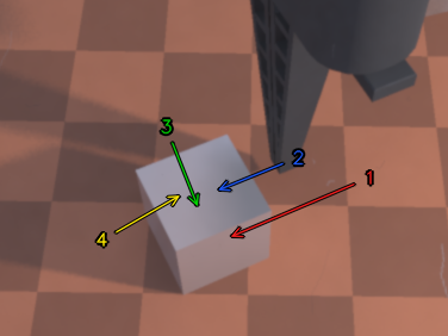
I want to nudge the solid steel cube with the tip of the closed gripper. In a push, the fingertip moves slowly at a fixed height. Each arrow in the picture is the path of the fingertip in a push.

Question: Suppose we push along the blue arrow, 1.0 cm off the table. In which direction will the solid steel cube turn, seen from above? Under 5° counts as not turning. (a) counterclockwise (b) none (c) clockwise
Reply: a

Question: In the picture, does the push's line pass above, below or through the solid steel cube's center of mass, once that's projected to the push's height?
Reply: Above it

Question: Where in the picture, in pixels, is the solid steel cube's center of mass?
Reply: [205, 215]
